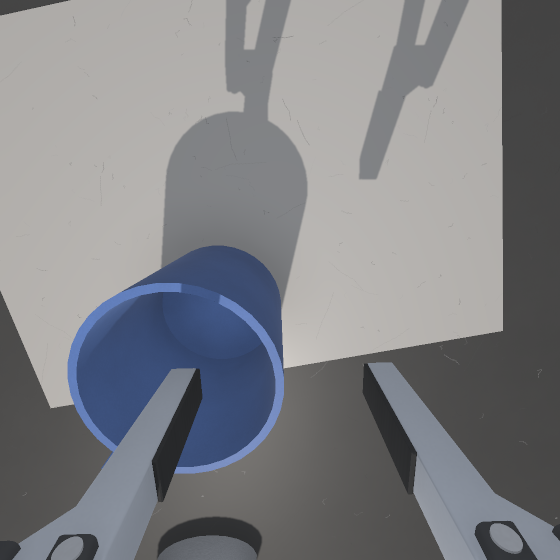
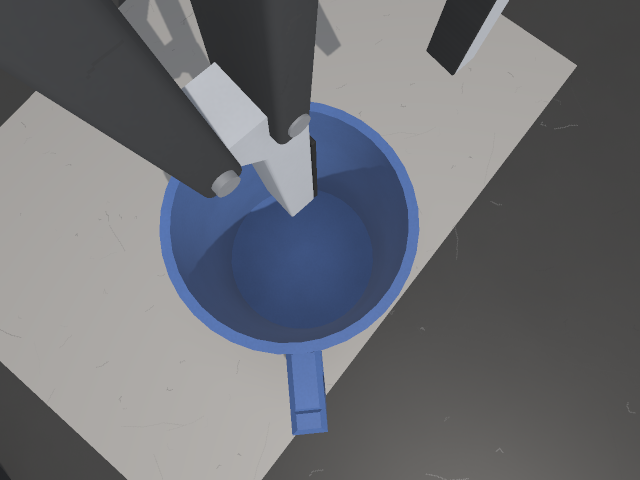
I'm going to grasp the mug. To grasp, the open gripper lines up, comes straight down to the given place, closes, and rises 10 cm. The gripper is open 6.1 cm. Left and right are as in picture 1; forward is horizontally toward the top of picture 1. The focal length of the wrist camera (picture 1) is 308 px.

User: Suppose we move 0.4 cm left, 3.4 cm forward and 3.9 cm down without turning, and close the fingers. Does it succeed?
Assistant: No.

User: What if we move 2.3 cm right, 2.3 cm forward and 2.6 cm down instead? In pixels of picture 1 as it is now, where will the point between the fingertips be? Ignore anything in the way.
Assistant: (332, 300)

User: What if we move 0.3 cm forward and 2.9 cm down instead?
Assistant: (281, 338)

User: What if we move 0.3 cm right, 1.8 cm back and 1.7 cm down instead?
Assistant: (287, 394)

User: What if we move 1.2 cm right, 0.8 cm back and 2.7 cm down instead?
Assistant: (306, 364)

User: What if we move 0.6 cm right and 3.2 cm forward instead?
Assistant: (300, 299)

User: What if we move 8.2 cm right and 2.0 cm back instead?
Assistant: (490, 424)

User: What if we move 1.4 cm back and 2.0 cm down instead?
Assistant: (281, 383)
